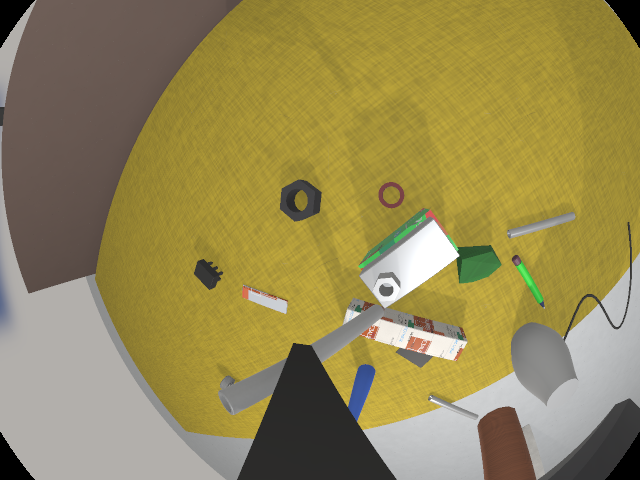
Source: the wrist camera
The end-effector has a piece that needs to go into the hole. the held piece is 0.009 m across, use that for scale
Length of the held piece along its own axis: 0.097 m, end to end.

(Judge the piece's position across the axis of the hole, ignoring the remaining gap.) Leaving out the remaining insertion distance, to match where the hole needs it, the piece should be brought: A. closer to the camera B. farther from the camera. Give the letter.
A
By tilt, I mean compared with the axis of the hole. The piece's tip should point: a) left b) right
a
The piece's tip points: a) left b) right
b
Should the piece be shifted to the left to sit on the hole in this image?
No
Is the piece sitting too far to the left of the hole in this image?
Yes
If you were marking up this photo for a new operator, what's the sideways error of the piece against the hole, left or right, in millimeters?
Left, 2.4 mm
